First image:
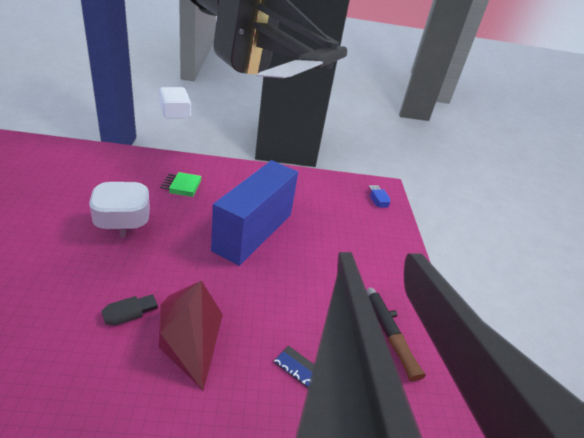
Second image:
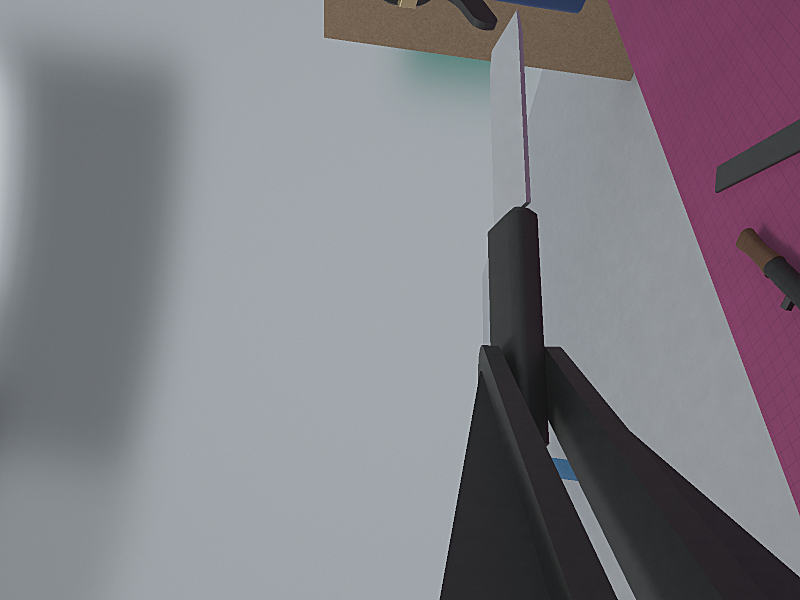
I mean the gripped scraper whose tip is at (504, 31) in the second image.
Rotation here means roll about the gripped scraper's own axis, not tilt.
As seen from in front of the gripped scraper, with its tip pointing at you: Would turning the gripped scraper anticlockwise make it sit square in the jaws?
no

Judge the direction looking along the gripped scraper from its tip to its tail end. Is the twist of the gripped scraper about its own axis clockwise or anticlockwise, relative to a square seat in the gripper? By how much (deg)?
15 deg anticlockwise
